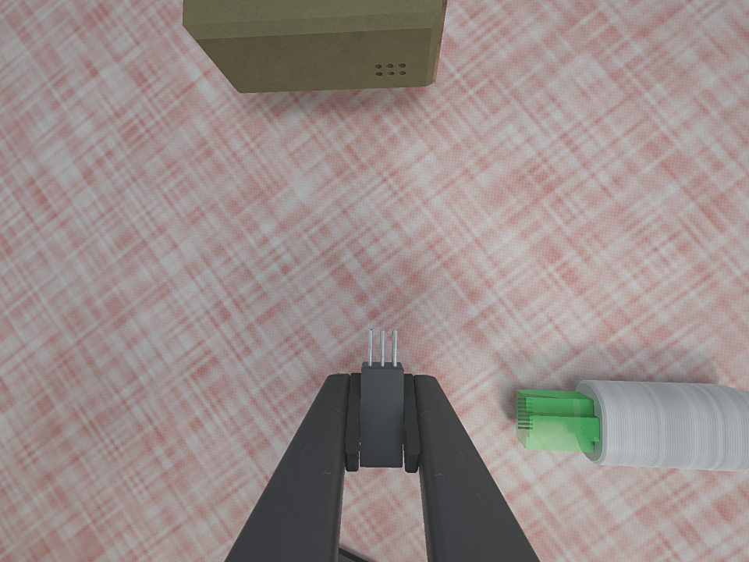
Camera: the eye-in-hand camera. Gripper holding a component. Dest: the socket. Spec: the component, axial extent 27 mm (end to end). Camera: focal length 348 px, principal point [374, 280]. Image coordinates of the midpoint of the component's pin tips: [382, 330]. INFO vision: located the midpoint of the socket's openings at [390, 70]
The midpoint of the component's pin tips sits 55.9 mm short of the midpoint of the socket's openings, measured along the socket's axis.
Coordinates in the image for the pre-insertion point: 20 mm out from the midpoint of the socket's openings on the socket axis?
[389, 161]
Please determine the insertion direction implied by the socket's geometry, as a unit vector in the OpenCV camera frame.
[0.02, -1.00, 0.03]
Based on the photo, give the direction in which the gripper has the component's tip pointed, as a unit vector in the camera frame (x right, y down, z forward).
[0.02, -1.00, 0.03]
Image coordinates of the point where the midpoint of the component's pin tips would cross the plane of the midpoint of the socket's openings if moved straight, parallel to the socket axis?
[386, 70]
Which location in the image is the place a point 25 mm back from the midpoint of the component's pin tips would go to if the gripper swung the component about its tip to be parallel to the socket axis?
[380, 450]
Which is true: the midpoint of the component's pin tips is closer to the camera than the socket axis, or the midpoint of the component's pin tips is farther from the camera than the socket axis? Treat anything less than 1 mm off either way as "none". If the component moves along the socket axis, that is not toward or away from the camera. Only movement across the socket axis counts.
none
